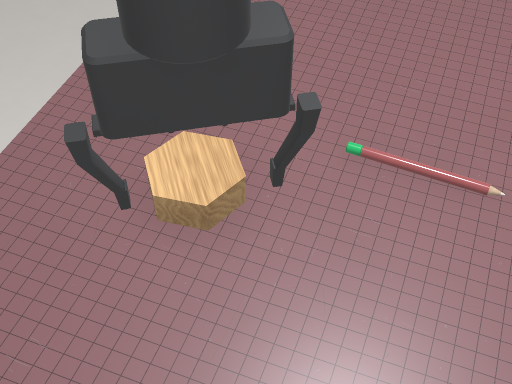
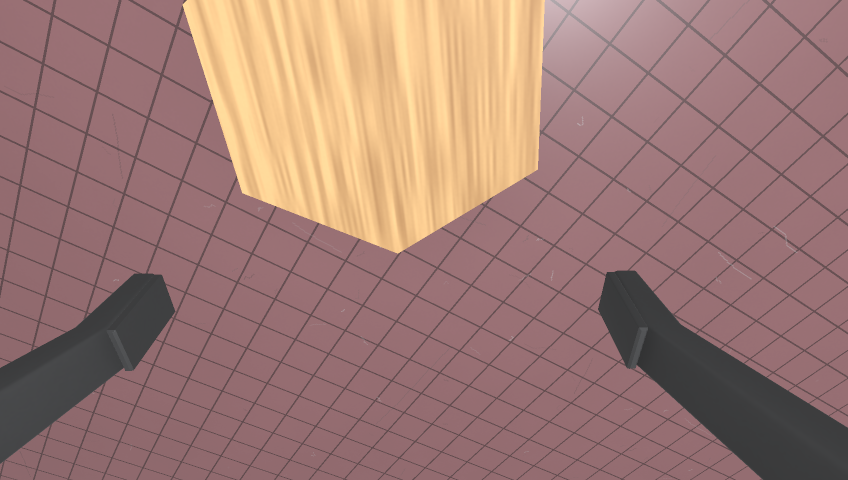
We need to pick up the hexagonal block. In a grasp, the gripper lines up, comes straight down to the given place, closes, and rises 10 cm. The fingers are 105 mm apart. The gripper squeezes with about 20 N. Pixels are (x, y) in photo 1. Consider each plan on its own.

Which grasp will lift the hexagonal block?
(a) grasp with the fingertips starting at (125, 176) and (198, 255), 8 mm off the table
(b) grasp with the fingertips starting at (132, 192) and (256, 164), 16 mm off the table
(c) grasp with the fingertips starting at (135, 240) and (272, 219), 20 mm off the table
(b)

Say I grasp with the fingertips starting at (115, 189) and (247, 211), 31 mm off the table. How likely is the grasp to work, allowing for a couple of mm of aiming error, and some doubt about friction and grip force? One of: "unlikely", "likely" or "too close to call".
too close to call

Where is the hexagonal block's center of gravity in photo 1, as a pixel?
(195, 179)

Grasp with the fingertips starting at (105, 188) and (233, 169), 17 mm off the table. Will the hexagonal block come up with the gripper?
No

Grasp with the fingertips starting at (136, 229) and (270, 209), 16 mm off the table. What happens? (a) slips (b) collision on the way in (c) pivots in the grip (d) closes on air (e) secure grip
a

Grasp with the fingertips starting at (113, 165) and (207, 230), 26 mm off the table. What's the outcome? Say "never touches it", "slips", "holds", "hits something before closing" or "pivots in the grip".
slips

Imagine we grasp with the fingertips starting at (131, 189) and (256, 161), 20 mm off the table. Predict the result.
It's held firmly, and lifts cleanly.

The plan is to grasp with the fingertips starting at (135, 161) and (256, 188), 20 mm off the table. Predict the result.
It's held firmly, and lifts cleanly.

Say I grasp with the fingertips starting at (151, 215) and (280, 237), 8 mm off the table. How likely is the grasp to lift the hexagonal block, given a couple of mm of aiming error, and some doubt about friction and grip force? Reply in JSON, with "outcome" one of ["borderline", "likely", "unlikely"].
{"outcome": "unlikely"}

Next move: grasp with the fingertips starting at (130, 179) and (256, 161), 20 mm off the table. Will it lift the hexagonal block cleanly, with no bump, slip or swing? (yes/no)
yes

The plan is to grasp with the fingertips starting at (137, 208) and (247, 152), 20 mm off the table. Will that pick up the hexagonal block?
Yes.

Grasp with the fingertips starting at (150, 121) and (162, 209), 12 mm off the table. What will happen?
A finger hits the hexagonal block on the way in.

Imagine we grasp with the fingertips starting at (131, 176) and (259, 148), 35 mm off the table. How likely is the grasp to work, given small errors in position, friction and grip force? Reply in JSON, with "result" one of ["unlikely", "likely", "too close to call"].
{"result": "unlikely"}
